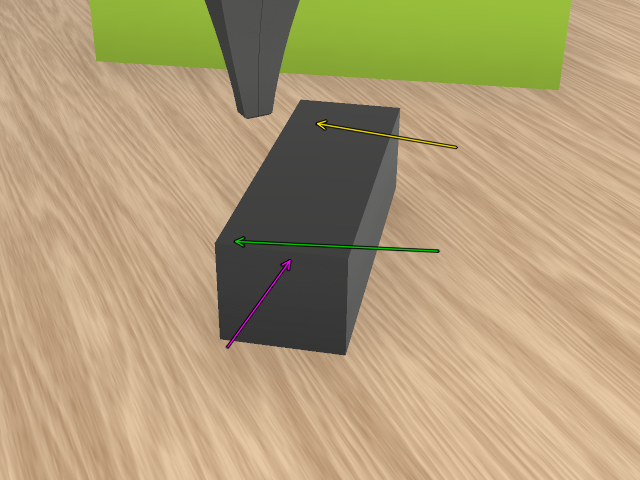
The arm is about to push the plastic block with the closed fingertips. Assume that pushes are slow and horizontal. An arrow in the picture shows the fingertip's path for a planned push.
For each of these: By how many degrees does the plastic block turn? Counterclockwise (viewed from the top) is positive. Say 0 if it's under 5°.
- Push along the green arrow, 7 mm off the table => -49
